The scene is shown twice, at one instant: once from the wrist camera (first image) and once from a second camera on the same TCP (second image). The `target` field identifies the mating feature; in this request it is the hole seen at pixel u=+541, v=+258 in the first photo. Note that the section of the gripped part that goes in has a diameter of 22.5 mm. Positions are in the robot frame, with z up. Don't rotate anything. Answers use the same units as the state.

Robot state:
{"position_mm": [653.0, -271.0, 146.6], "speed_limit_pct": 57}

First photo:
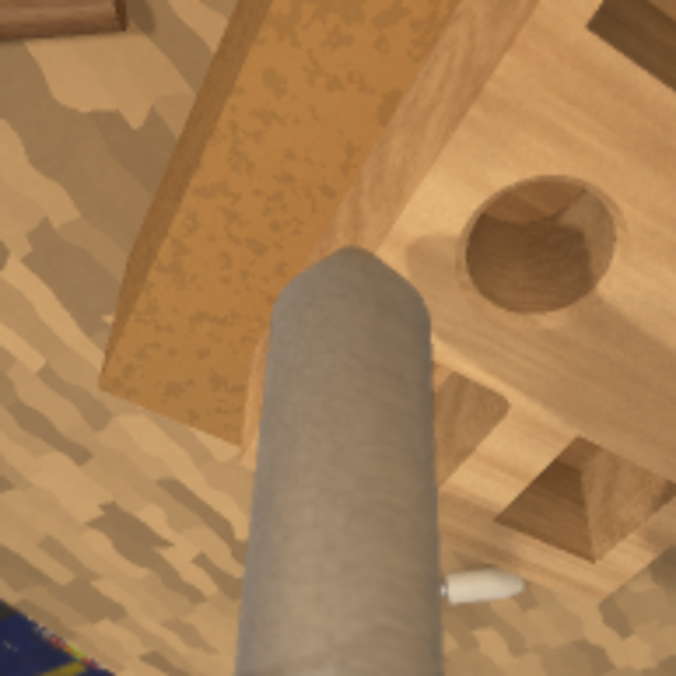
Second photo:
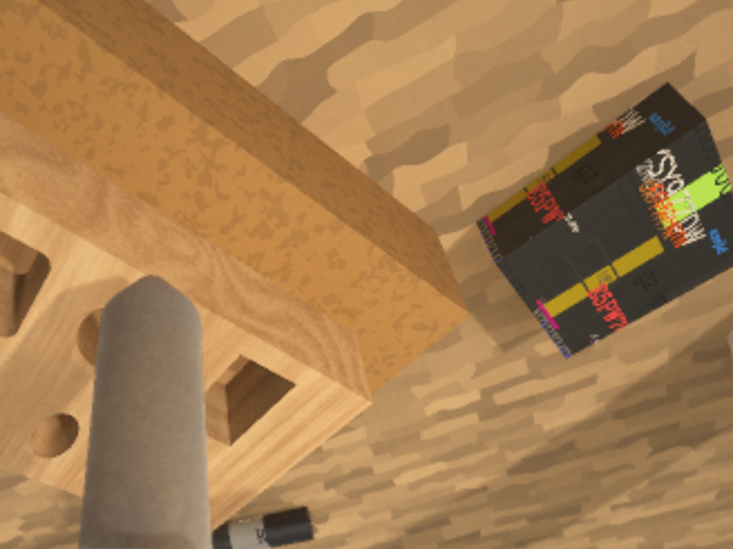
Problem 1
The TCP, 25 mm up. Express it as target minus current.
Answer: [0.0, 0.0, 25.0]
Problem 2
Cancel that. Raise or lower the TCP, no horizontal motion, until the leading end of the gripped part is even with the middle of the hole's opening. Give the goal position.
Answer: [653.0, -271.0, 129.6]
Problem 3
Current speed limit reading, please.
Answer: 57%
